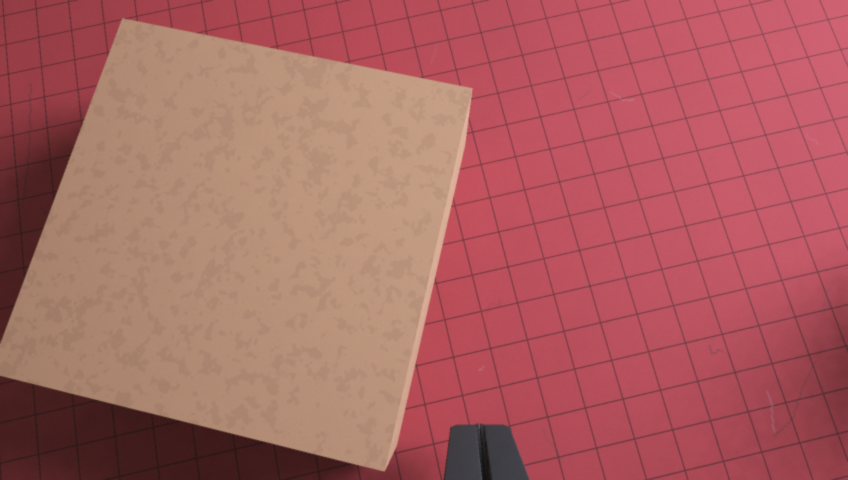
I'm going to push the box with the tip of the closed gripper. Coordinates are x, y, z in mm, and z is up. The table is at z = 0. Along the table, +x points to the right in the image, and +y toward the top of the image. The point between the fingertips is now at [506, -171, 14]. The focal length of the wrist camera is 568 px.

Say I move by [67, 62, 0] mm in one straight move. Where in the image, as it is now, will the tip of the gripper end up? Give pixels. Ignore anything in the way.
[730, 180]

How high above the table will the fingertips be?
14 mm

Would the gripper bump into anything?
No

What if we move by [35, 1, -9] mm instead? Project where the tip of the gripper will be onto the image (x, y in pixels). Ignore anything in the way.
[613, 423]

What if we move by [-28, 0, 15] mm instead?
[354, 437]

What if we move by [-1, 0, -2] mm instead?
[476, 428]
